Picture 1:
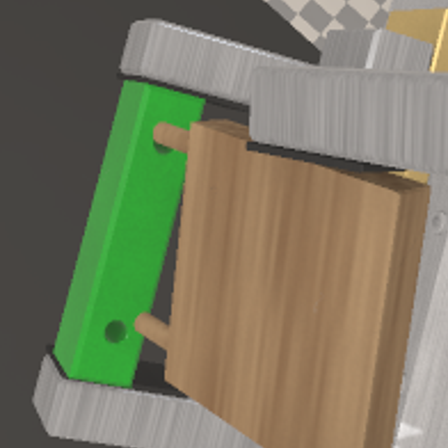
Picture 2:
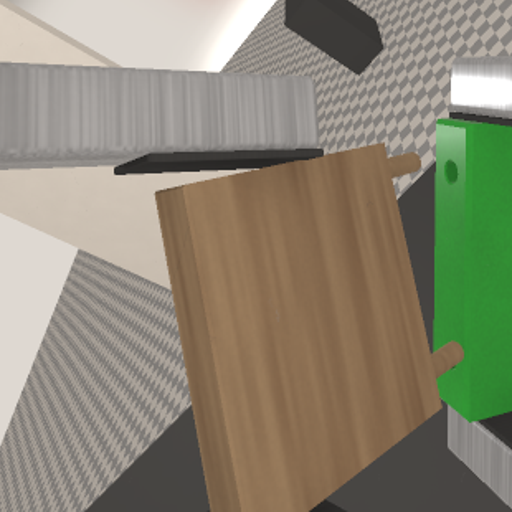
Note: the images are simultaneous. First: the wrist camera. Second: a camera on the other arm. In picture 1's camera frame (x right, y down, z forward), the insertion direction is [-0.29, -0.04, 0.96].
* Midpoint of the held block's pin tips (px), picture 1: (149, 228)
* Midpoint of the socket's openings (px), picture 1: (141, 237)
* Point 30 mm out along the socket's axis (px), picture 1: (194, 276)
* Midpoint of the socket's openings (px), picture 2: (449, 265)
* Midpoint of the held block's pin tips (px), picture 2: (435, 254)
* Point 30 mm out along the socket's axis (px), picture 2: (310, 285)
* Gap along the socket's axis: 3.4 mm
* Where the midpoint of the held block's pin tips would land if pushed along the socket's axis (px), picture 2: (449, 252)
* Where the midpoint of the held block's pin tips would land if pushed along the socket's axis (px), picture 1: (144, 224)

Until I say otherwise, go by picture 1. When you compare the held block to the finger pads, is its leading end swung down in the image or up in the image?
Up

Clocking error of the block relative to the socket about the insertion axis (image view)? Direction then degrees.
CCW 14 deg

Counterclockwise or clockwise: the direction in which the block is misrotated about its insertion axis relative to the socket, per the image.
counterclockwise

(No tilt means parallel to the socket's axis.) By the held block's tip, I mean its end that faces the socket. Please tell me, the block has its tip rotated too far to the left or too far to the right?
Too far to the left.

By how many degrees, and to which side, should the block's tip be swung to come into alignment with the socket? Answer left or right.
21 degrees, right

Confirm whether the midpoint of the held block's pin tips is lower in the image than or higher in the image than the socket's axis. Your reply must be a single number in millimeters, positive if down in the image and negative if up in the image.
-2.5

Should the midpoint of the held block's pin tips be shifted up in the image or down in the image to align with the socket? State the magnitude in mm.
Down, 2.5 mm

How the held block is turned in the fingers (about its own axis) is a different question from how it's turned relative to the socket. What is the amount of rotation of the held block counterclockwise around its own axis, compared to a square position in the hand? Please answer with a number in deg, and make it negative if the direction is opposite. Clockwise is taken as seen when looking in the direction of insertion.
2

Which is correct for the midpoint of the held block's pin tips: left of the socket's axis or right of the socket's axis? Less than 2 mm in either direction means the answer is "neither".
neither

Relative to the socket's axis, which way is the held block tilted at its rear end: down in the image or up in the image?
Down

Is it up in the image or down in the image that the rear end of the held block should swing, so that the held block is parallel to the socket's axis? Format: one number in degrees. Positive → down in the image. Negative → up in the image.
-9
